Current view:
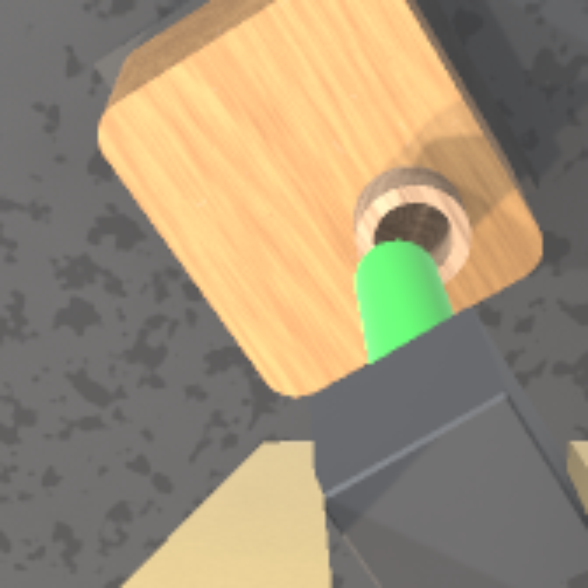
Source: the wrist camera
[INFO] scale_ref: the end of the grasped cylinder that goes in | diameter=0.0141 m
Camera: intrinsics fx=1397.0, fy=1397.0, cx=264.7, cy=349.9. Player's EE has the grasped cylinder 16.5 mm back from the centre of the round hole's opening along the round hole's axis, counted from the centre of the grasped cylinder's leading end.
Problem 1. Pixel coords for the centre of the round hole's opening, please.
[413, 240]
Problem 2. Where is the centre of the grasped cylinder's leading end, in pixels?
[395, 277]
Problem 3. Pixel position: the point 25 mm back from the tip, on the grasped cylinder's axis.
[409, 326]
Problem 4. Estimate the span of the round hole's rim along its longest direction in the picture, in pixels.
81
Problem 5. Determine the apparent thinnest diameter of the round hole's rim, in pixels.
74
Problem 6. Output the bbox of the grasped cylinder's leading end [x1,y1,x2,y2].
[366, 248, 425, 305]
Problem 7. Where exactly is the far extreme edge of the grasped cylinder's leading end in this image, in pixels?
[401, 304]
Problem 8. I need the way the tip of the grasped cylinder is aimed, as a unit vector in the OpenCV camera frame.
[0.01, -0.35, 0.94]
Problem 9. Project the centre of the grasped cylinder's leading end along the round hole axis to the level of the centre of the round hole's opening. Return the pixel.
[389, 241]
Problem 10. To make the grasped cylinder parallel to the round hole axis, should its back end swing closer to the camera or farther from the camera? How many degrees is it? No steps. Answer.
5.5° farther
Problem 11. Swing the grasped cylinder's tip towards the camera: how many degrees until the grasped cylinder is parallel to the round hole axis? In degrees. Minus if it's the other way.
5.5
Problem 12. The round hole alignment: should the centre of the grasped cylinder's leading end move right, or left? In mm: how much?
4.3 mm right
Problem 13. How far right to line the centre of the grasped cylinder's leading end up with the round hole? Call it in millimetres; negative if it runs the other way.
4.3
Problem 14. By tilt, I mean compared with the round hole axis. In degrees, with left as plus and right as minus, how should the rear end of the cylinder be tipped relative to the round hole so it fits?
+1.7°
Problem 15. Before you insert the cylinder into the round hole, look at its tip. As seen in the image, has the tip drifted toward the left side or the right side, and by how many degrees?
The left side, 1.7 degrees
